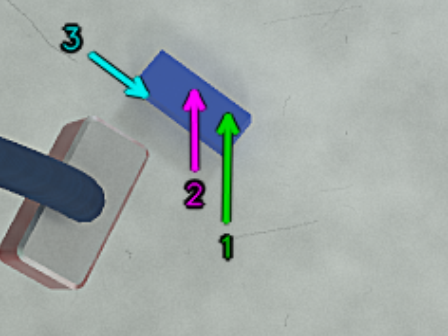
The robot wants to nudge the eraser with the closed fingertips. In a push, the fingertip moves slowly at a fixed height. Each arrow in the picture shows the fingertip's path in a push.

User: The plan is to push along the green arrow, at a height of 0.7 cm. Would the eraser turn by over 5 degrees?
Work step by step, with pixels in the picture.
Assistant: The push goes from (226, 220) to (228, 116).
In the picture, it goes mostly up.
The center of mass is at (192, 103).
The push's line passes right of the center of mass.
Pushing up, right of the center of mass, turns it counterclockwise.
Answer: Yes
